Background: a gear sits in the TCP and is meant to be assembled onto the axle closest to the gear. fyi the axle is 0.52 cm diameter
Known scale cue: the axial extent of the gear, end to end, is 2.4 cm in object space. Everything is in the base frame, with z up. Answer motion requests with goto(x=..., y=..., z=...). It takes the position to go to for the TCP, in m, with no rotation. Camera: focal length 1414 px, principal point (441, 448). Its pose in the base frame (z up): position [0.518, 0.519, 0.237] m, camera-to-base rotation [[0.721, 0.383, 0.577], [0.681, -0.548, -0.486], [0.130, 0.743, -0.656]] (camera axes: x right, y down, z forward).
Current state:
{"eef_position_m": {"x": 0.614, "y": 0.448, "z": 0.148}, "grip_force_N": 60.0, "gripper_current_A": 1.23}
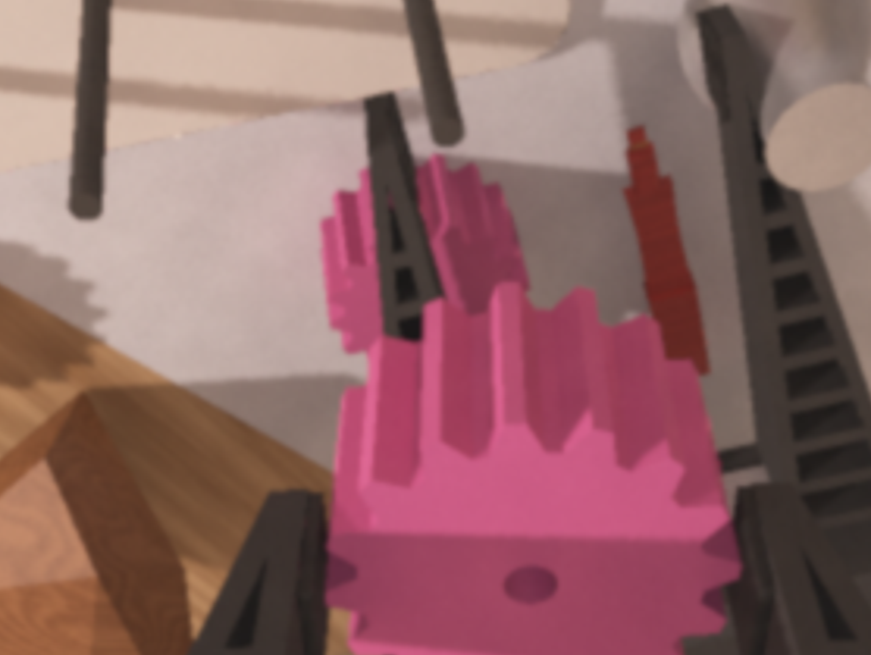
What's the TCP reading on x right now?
0.614 m
